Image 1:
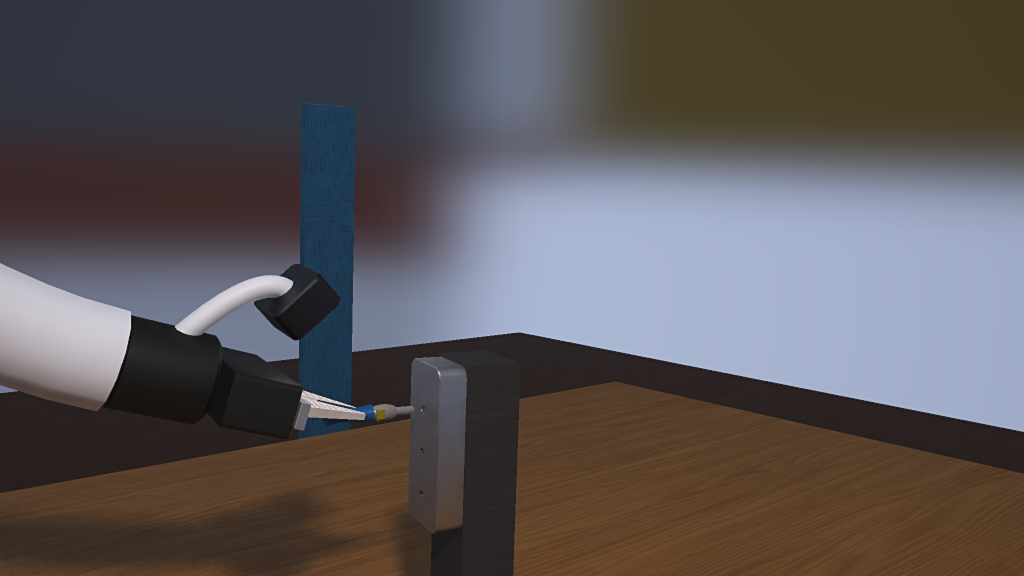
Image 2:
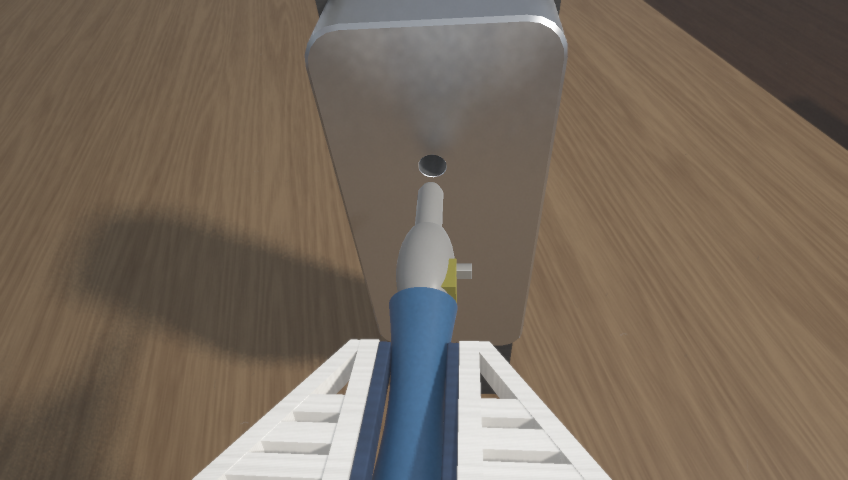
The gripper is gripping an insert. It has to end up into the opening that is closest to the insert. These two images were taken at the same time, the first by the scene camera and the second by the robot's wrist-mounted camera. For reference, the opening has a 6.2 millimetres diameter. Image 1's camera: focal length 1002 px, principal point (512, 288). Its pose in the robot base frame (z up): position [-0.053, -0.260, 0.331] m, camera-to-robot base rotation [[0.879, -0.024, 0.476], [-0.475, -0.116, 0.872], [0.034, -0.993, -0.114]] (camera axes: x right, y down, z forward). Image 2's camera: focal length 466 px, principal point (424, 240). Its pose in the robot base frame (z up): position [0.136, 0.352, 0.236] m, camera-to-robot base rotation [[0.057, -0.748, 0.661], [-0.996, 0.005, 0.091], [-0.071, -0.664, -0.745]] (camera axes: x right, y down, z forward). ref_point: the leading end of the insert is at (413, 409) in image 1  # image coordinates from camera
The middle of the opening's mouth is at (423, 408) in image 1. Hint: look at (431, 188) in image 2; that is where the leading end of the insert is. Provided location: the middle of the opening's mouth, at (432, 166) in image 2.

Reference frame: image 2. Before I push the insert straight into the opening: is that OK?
Yes. It's lined up and straight, so guide it straight in.
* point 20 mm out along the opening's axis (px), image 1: (396, 411)
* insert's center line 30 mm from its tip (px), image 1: (371, 413)
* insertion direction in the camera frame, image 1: [0.88, -0.02, 0.48]
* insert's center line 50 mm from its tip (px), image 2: (415, 420)
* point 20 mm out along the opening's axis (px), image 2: (427, 231)
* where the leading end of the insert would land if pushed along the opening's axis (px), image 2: (432, 166)
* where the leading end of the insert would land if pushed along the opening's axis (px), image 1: (423, 408)
